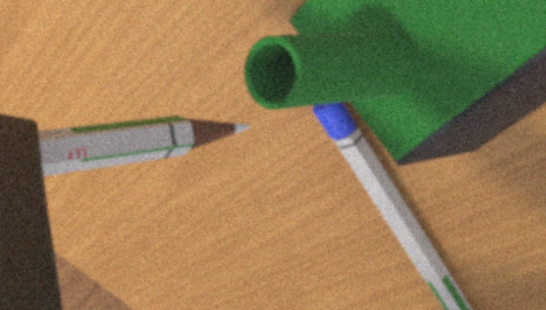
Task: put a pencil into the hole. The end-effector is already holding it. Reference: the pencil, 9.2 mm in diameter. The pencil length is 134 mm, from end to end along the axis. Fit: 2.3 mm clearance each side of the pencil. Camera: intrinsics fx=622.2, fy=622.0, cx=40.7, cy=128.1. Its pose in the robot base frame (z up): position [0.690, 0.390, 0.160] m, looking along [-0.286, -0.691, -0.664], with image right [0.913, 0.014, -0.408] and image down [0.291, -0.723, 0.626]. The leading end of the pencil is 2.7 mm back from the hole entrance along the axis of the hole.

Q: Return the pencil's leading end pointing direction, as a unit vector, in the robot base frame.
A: [0.66, -0.22, -0.72]

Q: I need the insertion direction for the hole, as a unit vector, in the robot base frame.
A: [0.66, -0.22, -0.72]

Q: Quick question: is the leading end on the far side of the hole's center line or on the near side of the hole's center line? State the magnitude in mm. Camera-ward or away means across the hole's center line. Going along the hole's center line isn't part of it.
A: far side, 6.1 mm

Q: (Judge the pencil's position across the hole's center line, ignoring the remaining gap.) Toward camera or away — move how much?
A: 6.1 mm toward the camera.
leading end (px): (247, 126)
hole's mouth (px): (270, 73)
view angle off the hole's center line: 43°
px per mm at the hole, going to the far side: 3.3
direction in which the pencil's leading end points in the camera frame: [0.89, -0.10, 0.44]
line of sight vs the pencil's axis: 46°
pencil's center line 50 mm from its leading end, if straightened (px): (65, 150)
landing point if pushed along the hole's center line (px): (255, 125)
